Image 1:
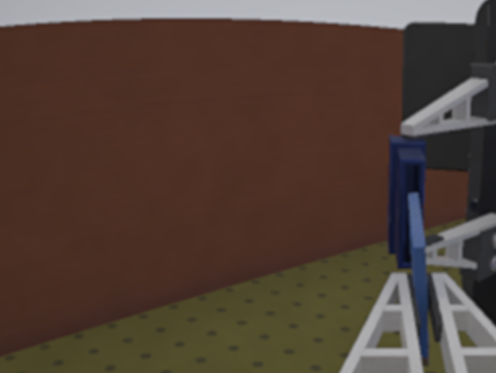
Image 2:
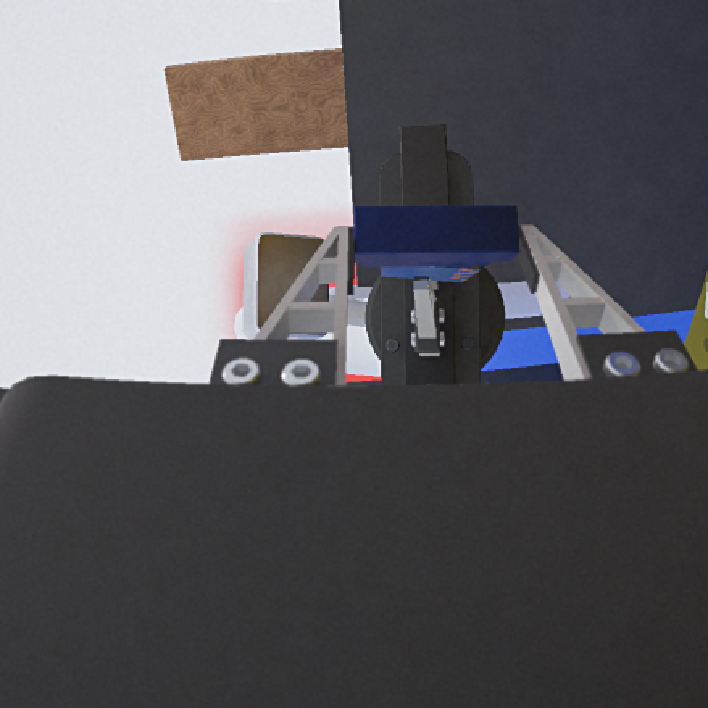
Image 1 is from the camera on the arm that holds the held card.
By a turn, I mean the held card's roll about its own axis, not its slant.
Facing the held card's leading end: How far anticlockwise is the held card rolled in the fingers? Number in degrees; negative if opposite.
-4.9
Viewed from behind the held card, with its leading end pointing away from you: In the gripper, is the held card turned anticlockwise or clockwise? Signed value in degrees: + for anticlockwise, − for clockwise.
4.9
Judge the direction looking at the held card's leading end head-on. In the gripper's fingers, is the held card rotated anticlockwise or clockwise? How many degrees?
clockwise, 4.9°
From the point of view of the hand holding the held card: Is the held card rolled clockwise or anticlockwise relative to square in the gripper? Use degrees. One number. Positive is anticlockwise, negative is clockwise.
4.9
